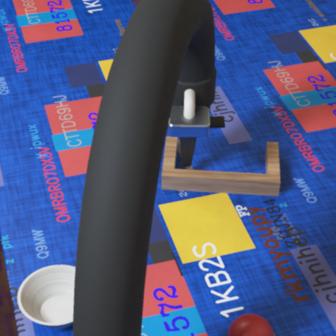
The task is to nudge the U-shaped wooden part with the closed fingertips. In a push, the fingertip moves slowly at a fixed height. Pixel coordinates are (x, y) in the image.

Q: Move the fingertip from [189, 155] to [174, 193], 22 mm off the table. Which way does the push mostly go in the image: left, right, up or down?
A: down

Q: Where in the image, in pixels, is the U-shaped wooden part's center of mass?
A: [220, 172]

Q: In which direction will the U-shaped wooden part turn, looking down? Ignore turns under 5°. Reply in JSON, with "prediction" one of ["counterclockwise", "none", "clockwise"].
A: {"prediction": "counterclockwise"}
